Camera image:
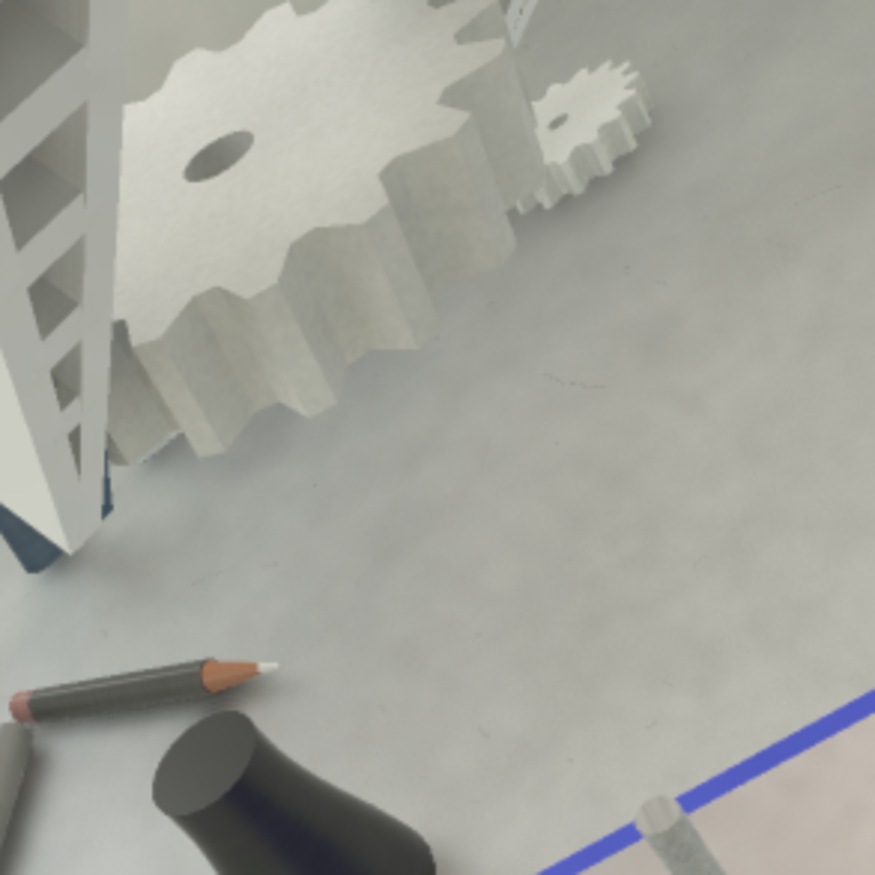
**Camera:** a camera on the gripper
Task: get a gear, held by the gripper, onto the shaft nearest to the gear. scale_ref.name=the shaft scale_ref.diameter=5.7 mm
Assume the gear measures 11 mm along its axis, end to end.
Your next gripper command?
Tilt the gear's upper end 7.9 degrees left and 4.4 degrees away from the camera, pivoting on its leading end. Move the gear 1 mm towards the camera. Then slide it straight on.
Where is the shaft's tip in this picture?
(657, 815)
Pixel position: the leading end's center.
(274, 268)
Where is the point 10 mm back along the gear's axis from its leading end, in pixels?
(221, 163)
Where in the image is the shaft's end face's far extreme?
(647, 801)
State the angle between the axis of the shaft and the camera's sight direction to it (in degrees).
42.5 degrees
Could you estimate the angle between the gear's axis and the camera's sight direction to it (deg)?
64.1 degrees
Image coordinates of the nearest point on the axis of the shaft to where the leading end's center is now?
(275, 271)
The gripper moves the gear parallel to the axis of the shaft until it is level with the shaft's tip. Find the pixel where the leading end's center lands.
(654, 810)
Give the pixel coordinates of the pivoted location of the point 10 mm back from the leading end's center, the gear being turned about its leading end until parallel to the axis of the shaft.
(205, 171)
